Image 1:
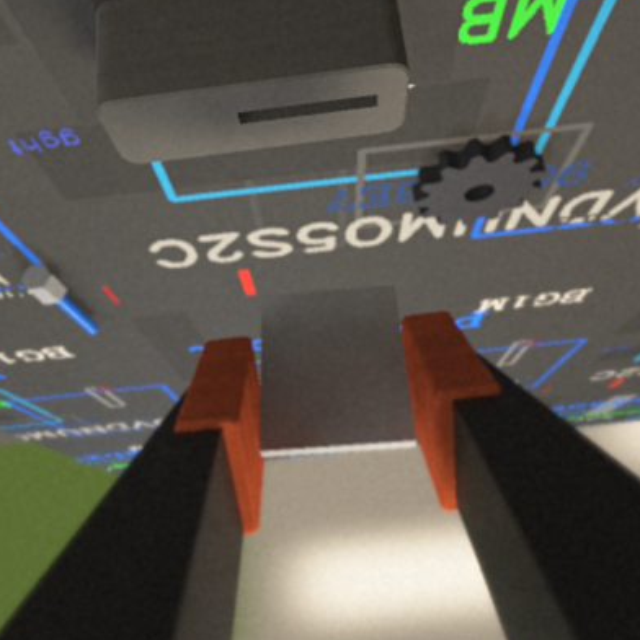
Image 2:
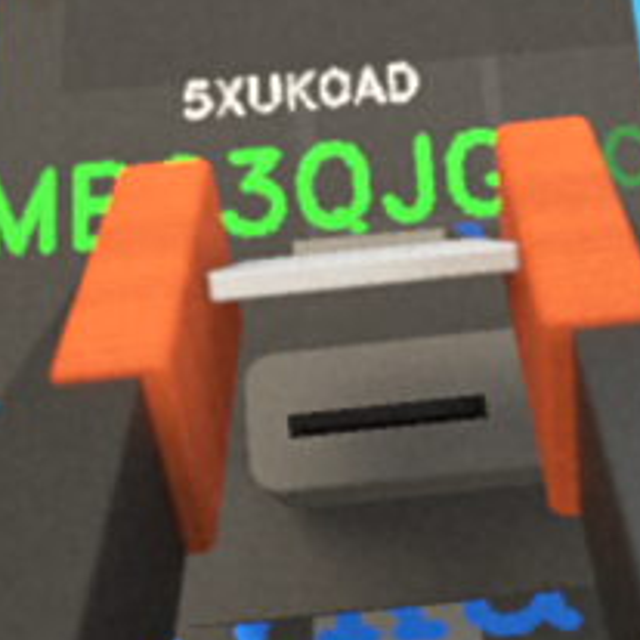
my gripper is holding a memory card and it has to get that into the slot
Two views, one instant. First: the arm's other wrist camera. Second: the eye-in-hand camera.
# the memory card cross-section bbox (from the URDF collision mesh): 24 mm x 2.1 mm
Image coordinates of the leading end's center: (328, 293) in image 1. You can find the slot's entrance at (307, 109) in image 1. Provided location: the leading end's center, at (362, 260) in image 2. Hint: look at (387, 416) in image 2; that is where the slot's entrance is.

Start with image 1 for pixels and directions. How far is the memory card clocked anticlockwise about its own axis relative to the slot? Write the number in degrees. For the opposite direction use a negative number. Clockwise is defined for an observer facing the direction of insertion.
0.0

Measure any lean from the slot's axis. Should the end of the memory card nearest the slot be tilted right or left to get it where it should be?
left

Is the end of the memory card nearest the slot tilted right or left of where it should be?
right
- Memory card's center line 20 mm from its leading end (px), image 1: (333, 384)
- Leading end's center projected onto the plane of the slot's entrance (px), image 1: (311, 149)
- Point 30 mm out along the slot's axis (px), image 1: (325, 261)
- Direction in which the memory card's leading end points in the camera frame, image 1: [-0.03, -0.82, 0.57]
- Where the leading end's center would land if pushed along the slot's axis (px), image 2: (379, 327)
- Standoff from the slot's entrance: 30.9 mm

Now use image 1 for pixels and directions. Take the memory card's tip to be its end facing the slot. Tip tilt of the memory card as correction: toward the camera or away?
As correction, the tip should be tilted 18.4° toward the camera.

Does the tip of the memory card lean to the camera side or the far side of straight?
It leans to the far side, by 18.4°.

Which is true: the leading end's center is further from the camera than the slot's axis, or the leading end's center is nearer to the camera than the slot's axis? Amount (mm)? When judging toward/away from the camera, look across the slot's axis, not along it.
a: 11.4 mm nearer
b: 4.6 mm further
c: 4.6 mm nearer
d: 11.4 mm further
d

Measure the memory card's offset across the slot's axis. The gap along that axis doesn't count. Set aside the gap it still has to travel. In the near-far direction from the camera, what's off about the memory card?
It's too far from the camera.
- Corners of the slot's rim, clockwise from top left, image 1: (237, 112), (378, 94), (377, 106), (240, 124)
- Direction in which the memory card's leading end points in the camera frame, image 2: [-0.04, 0.01, 1.00]
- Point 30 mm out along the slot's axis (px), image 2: (372, 369)
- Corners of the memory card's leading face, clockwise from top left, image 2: (246, 261), (476, 238), (478, 258), (248, 281)

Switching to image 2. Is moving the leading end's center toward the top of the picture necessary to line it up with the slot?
No

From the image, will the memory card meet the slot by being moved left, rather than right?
No
